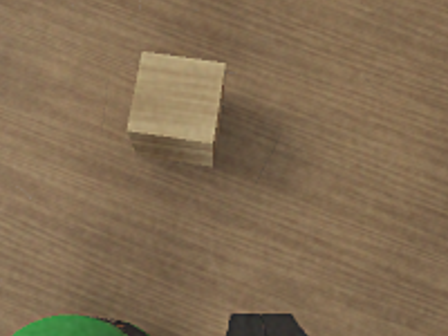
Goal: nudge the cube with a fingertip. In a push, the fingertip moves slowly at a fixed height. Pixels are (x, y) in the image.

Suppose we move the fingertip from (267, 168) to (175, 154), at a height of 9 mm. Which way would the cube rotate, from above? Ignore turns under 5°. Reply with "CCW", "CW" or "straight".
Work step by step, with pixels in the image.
In the image, it goes mostly left.
The center of mass is at (179, 111). Projected to the push's height, it's at (180, 119).
The push's line passes below the center of mass.
Pushing left, below the center of mass, turns it clockwise.
Answer: CW
